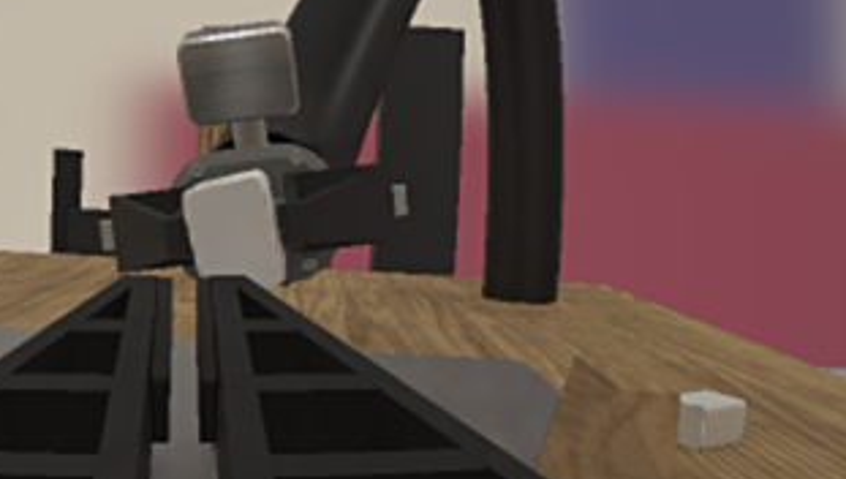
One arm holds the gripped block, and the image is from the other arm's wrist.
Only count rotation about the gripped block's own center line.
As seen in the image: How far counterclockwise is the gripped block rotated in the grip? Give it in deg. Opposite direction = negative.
6
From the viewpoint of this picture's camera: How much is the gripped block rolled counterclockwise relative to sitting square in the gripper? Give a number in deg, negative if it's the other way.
6
